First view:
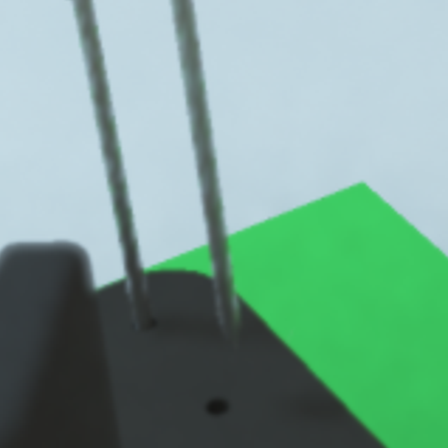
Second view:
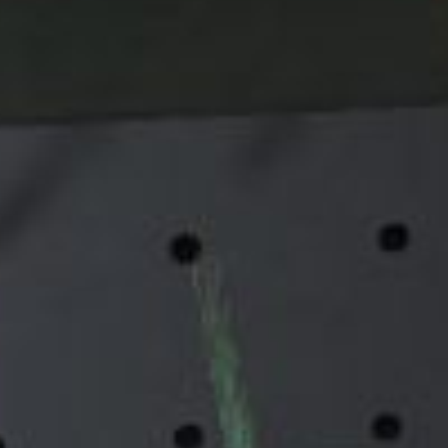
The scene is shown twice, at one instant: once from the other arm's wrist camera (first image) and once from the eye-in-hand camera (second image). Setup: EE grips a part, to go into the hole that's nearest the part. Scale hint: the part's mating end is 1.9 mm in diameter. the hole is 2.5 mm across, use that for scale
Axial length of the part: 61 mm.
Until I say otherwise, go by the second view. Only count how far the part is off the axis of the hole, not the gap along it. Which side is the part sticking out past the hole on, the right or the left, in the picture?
right

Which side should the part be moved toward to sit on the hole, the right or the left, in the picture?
left

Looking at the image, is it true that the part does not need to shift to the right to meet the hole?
Yes

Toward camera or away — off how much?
2.1 mm toward the camera.
